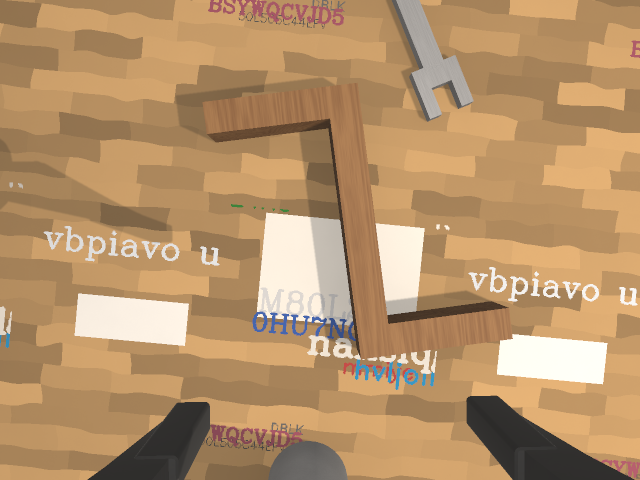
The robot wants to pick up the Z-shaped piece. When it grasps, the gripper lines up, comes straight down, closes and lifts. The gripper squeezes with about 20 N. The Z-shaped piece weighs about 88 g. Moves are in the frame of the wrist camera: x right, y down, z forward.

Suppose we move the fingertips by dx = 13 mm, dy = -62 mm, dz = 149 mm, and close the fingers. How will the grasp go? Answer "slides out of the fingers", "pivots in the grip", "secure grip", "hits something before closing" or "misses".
secure grip

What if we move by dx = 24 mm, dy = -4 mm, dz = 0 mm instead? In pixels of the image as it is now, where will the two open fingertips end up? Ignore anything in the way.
(293, 403) and (548, 397)

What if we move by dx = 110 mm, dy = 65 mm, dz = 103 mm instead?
(477, 470) and (623, 467)

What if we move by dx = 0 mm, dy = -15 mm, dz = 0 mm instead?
(210, 363) and (465, 358)

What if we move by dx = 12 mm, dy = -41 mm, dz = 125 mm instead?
(285, 258) and (419, 255)
